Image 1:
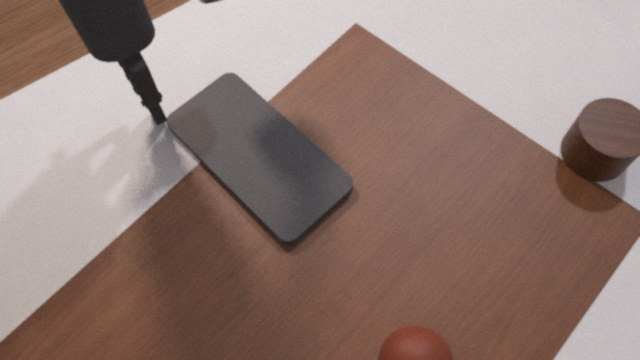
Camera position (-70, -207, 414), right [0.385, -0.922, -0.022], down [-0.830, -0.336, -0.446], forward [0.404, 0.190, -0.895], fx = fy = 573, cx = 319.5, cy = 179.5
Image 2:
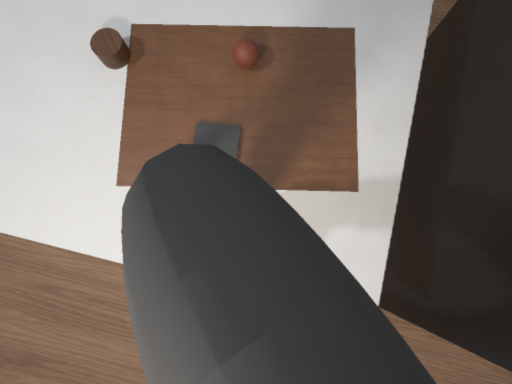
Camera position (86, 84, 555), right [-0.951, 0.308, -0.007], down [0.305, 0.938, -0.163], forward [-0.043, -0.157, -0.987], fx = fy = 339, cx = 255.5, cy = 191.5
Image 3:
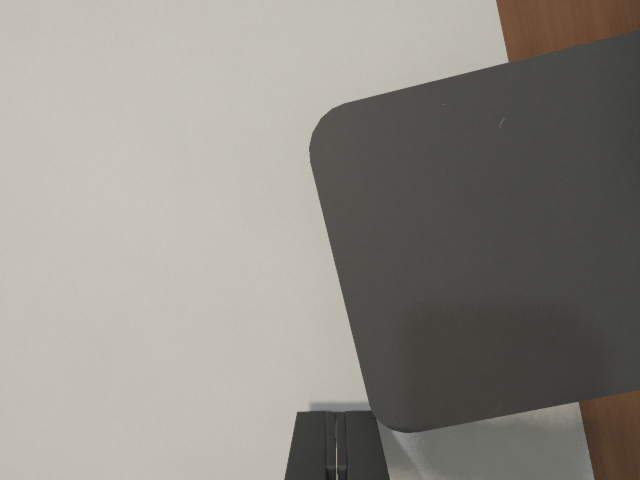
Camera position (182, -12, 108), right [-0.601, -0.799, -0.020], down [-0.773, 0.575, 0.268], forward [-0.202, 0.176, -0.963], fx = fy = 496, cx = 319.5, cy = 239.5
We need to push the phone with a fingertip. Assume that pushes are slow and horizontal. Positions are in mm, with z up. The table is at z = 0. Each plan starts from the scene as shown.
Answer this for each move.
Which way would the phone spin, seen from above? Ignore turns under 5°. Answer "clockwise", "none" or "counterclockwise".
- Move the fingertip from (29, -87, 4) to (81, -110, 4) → counterclockwise
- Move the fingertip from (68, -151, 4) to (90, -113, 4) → none
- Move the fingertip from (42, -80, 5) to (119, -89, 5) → counterclockwise
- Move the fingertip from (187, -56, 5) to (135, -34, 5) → counterclockwise
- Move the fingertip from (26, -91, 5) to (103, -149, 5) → counterclockwise
